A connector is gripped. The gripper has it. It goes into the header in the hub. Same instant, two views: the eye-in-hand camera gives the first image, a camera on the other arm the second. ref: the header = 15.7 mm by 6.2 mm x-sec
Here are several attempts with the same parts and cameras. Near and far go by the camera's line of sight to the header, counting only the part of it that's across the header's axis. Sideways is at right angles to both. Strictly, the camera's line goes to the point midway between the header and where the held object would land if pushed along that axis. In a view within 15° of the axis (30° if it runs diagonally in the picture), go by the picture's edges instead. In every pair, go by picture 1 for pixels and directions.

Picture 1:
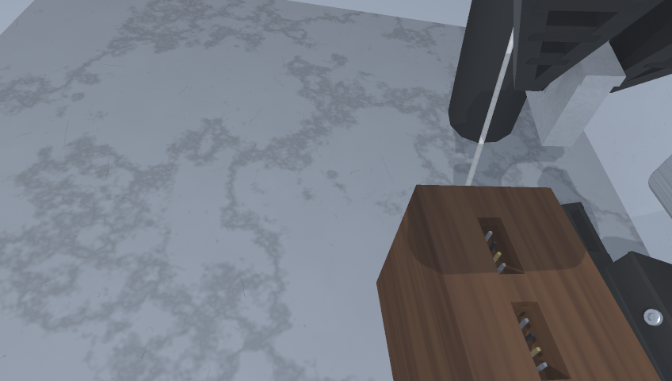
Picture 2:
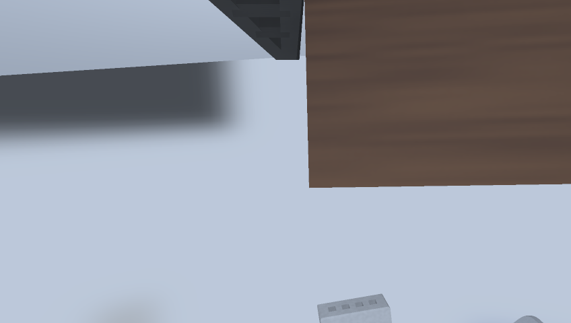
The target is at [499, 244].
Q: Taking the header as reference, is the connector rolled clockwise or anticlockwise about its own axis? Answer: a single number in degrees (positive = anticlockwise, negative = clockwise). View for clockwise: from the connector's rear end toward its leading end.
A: -8

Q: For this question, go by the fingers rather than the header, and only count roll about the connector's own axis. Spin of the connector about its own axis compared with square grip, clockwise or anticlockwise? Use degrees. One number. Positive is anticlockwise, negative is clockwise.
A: 0
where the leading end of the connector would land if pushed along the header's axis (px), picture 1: [487, 210]
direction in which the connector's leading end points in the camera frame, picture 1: [0.00, 0.57, 0.82]

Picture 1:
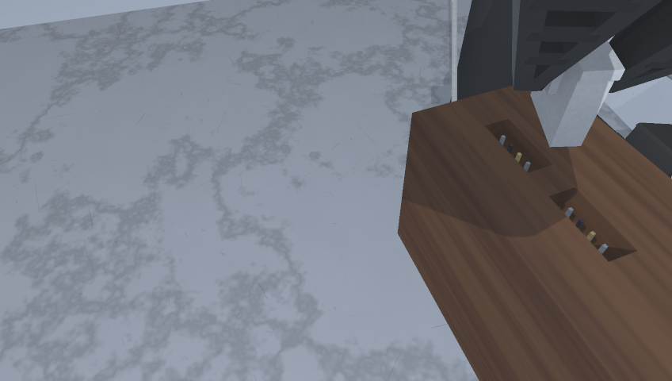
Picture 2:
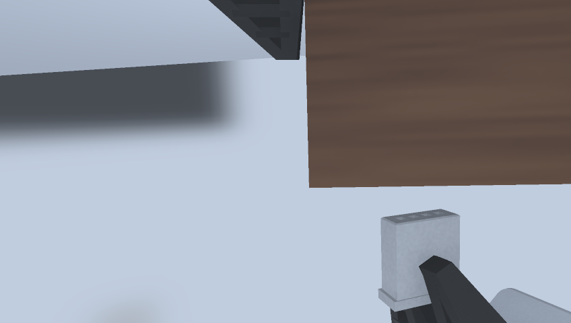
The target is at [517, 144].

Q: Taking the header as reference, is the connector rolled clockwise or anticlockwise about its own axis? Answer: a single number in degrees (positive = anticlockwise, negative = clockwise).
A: -22

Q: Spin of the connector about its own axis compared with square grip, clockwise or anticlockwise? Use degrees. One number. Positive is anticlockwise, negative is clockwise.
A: 0
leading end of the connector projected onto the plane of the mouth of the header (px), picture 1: [539, 151]
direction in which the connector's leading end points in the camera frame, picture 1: [0.09, 0.62, 0.78]

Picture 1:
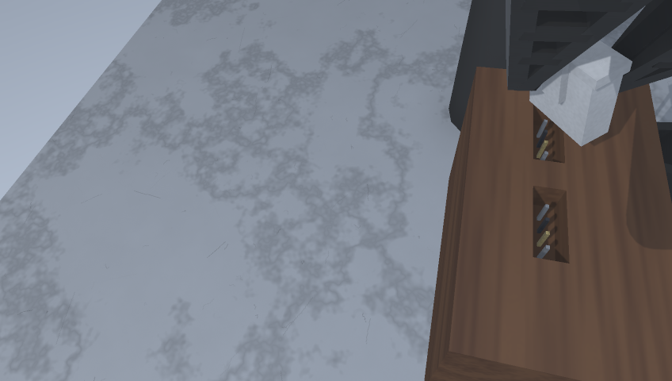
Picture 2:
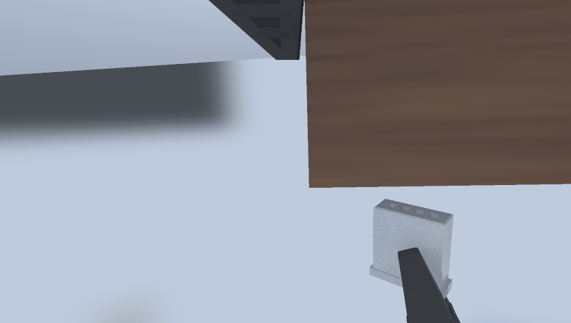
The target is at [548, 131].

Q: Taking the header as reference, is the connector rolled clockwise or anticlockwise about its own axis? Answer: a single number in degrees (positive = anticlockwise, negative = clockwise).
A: 36

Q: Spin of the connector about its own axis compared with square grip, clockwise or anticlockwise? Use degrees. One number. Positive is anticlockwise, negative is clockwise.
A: 25
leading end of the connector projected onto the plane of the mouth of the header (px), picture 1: [552, 141]
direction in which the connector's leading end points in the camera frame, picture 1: [0.33, 0.53, 0.78]

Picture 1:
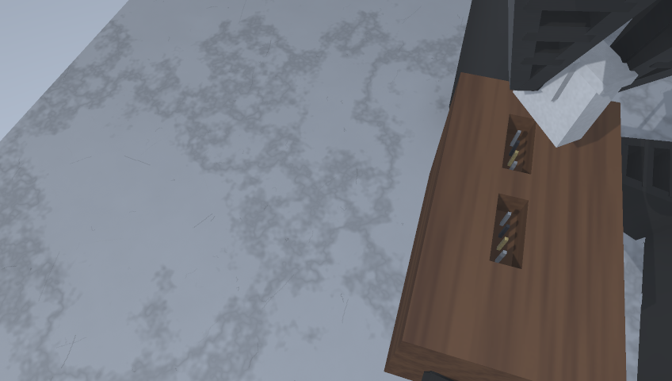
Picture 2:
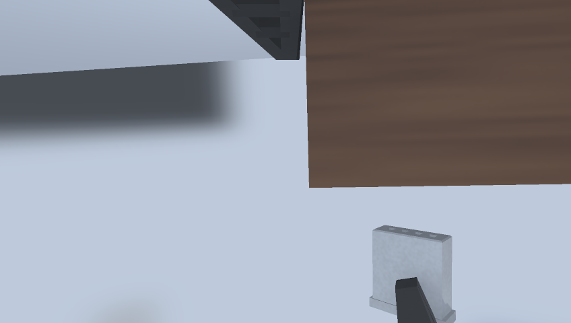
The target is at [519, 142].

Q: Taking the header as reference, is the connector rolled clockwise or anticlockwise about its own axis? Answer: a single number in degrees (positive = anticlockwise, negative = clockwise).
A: 38

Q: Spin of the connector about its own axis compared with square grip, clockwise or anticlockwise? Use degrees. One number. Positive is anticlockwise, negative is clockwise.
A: 23
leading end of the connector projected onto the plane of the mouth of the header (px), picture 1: [522, 151]
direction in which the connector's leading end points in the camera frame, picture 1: [0.03, 0.49, 0.87]

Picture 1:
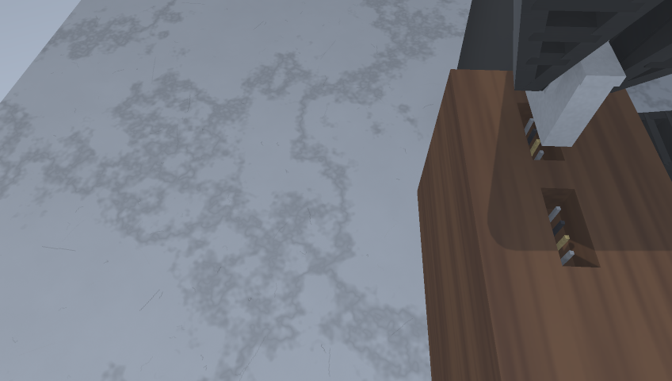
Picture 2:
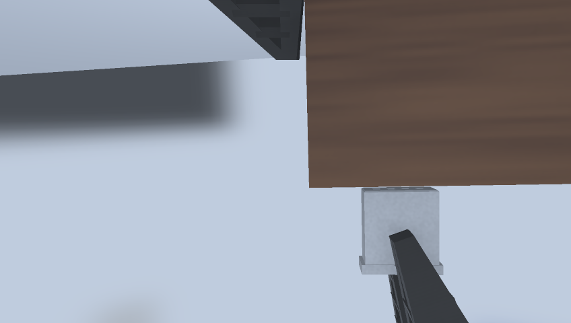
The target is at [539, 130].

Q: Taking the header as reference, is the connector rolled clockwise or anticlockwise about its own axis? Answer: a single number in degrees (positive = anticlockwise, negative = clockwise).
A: 0

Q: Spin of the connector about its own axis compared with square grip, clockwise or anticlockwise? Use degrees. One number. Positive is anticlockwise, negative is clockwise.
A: 0
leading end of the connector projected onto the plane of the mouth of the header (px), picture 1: [539, 130]
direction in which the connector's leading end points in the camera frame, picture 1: [0.00, 0.57, 0.82]
